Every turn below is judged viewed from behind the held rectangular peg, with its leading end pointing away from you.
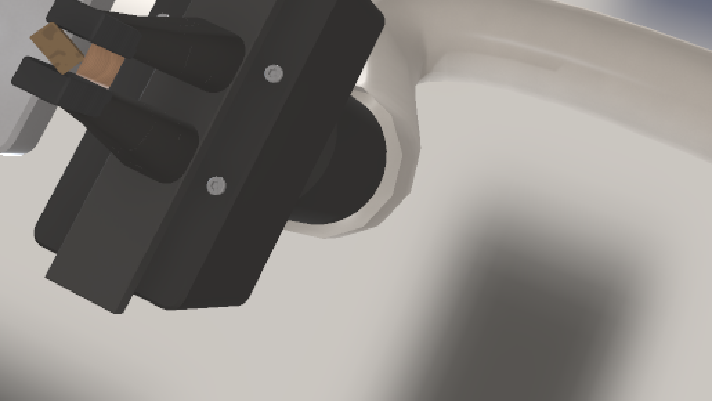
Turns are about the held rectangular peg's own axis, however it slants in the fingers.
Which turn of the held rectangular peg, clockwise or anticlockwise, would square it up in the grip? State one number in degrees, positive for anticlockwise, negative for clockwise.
-25
